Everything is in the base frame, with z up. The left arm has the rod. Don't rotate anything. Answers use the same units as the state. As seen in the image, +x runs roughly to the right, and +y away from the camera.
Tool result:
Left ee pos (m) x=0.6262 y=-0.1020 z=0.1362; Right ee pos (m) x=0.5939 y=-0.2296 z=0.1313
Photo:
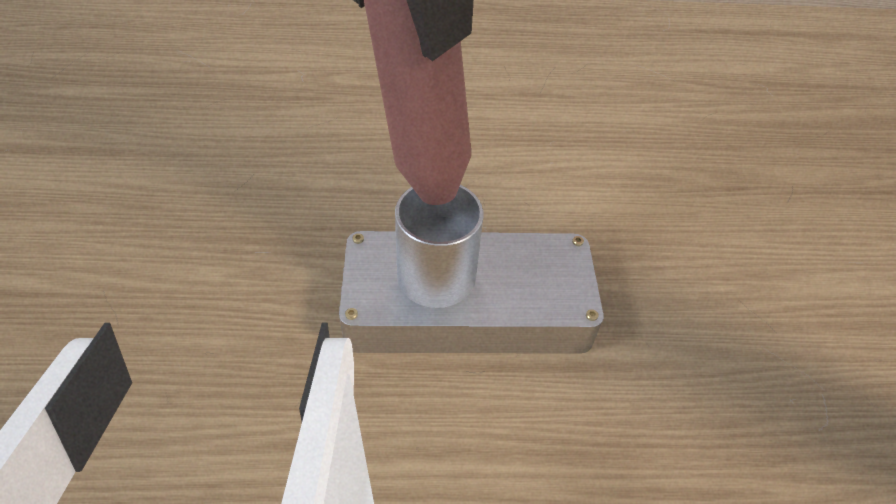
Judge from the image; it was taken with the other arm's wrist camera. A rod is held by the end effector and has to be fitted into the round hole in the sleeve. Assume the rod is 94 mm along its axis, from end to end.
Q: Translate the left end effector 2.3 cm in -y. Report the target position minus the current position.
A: x=0.0000 y=-0.0230 z=0.0000
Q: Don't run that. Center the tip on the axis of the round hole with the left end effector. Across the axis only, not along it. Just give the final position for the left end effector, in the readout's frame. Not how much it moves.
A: x=0.6269 y=-0.1073 z=0.1362
